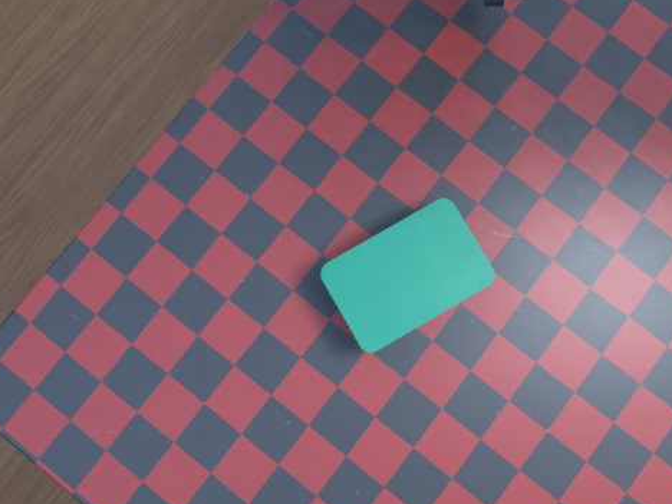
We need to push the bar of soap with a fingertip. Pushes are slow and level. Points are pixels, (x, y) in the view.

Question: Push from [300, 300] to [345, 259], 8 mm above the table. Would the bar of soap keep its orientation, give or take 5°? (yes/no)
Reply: no
